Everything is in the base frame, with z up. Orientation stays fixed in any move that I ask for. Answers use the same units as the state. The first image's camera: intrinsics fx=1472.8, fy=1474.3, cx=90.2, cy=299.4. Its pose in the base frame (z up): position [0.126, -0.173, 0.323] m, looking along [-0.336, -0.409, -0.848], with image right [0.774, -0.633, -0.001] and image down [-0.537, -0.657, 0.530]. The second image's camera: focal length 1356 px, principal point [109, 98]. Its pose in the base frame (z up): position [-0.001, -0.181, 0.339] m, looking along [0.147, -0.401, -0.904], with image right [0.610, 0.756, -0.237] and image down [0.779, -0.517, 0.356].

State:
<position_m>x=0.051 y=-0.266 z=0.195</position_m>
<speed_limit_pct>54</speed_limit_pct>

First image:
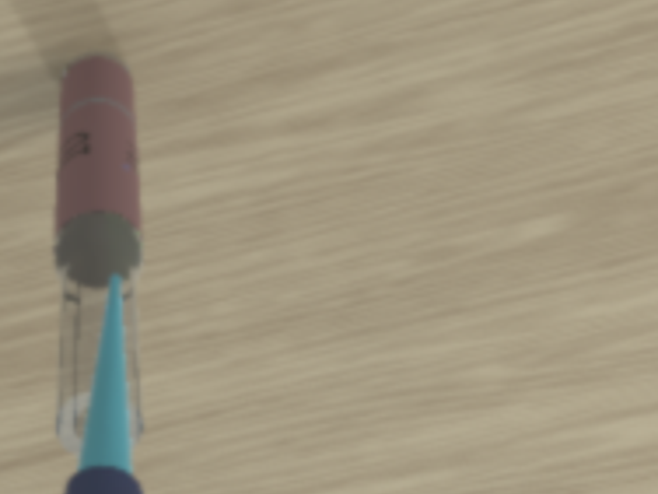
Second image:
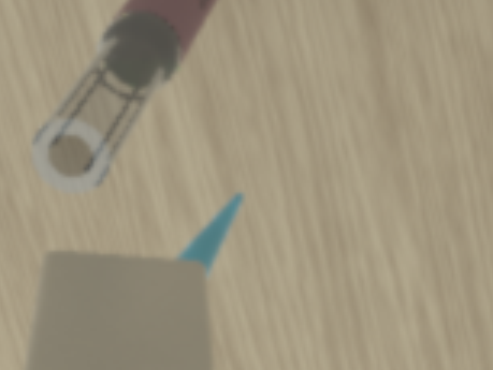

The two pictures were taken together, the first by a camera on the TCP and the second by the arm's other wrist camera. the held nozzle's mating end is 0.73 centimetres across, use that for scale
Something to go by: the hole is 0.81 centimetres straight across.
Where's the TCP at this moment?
x=0.051 y=-0.266 z=0.195
